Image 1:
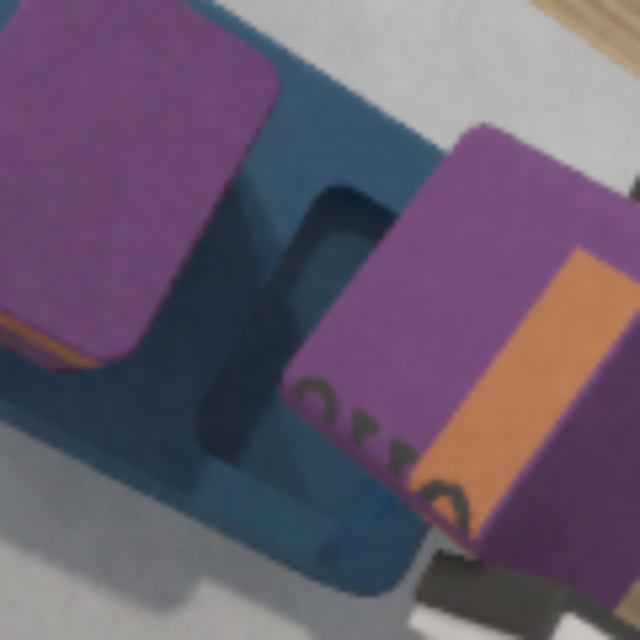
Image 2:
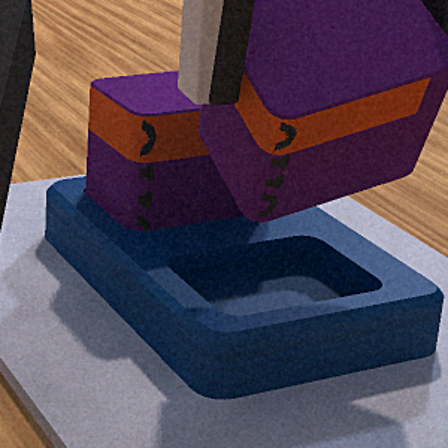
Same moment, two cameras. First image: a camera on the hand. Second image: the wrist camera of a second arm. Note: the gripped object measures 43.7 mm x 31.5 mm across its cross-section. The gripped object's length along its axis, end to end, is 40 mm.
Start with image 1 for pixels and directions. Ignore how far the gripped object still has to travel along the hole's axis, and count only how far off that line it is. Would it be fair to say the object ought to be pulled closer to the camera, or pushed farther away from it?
pulled
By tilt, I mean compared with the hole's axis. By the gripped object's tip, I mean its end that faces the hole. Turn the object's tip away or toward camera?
away
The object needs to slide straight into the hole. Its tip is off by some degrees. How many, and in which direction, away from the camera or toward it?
17 degrees, toward the camera.
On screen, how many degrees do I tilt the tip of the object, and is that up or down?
30°, down
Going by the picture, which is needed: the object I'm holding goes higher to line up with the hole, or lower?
lower
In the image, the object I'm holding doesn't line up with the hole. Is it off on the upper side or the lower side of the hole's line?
upper
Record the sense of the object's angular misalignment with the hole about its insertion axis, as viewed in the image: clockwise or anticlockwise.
clockwise
